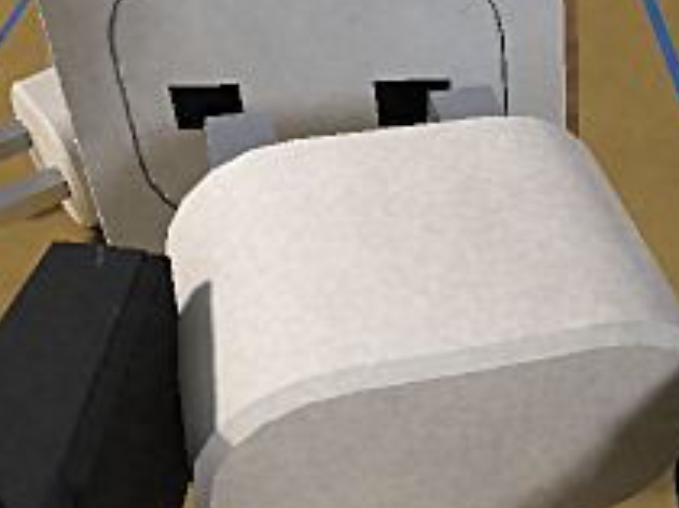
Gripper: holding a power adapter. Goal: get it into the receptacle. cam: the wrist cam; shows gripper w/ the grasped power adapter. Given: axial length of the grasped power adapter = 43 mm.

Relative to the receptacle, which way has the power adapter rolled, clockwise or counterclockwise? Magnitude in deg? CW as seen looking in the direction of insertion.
Clockwise, 7°

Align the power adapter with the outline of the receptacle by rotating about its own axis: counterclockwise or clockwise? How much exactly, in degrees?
Counterclockwise, 7°

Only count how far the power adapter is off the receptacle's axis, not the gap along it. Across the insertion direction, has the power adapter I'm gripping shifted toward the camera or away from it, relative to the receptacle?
It has shifted toward the camera.

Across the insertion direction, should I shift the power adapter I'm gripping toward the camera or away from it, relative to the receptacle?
I should shift it away from the camera.

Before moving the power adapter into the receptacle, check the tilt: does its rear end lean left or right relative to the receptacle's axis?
Right

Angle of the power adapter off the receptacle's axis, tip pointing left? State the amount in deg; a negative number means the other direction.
19

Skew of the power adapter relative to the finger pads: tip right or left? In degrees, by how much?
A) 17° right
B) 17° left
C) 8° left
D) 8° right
B

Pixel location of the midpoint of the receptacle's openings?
(308,105)

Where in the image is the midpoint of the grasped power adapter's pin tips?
(349,114)

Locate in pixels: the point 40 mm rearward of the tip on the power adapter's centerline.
(458,436)

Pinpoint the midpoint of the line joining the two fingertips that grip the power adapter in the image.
(441,376)

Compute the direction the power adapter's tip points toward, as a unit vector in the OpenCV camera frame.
[-0.24, -0.50, 0.83]

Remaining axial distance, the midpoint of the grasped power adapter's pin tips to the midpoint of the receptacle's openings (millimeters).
4.6 mm

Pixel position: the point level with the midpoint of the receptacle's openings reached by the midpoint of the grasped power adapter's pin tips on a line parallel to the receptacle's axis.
(355,89)

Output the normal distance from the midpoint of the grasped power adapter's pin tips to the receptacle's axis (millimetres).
5.4 mm
